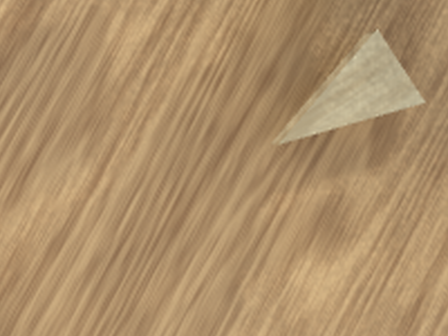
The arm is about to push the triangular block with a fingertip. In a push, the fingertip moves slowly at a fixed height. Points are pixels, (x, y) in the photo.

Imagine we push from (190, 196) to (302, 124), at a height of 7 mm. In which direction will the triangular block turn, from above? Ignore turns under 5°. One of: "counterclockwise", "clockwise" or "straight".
straight
